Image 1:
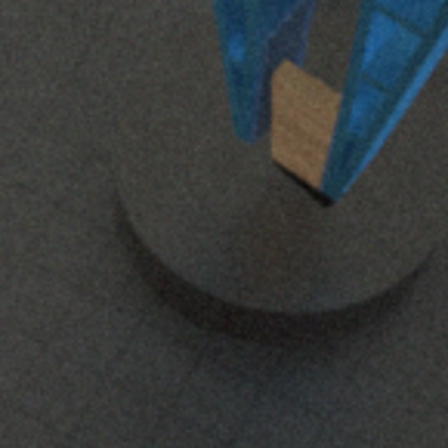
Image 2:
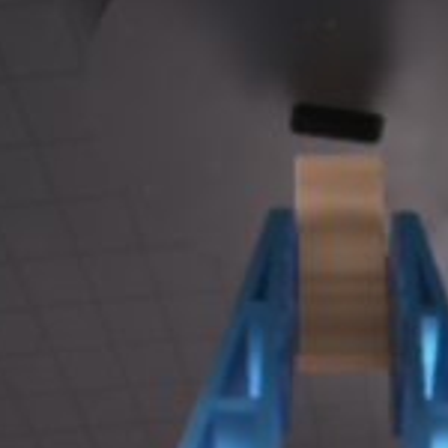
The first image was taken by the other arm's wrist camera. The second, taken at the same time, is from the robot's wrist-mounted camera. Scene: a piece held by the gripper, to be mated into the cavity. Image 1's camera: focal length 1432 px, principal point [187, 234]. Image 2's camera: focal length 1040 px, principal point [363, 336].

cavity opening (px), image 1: [308, 175]
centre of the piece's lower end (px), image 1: [305, 168]
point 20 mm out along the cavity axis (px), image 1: [321, 126]
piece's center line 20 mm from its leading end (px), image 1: [308, 132]
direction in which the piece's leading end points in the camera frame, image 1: [0.06, 0.29, 0.96]
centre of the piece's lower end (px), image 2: [338, 163]
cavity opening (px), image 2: [337, 124]
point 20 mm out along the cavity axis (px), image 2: [339, 195]
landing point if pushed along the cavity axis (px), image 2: [337, 137]
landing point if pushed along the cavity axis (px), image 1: [301, 185]

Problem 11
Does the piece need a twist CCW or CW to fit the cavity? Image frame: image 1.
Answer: It needs an 8° twist CW.

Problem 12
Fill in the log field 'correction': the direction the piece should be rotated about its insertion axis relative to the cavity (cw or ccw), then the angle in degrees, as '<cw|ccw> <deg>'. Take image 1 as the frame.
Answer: cw 8

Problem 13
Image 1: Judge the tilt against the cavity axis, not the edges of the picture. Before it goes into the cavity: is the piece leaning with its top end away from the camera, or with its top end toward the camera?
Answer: toward

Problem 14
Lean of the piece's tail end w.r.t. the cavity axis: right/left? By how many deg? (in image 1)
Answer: 4° left

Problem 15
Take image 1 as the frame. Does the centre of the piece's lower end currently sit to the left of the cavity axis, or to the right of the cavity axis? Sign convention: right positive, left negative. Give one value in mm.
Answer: -0.9

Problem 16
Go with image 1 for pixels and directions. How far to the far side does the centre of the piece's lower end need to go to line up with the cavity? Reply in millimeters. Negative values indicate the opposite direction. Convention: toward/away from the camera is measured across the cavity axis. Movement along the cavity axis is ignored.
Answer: 2.8

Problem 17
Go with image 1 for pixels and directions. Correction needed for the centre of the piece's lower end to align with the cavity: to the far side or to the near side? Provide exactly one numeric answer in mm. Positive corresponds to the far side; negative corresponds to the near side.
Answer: 2.8
